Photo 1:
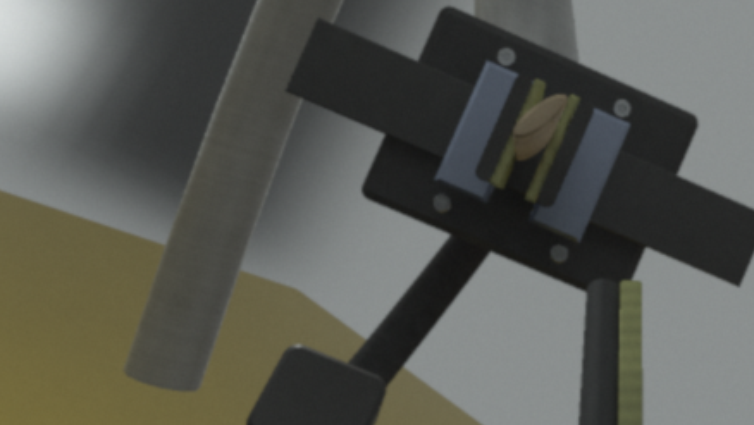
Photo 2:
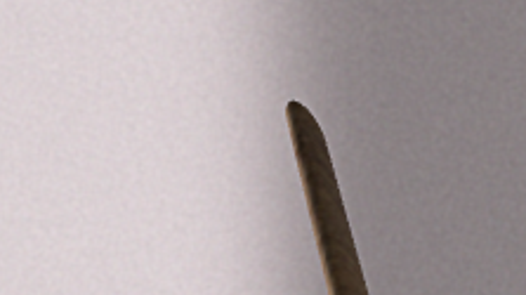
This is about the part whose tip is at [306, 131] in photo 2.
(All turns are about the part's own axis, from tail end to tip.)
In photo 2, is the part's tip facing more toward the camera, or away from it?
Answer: Away

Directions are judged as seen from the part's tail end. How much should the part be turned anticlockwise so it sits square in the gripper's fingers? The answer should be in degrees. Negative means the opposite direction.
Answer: -29

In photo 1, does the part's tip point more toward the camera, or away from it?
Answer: Toward

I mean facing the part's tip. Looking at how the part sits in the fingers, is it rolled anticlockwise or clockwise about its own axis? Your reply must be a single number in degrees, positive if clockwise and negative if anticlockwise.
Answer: 29

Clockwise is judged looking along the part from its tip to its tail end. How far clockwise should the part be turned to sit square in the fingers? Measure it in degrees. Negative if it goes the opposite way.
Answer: -29
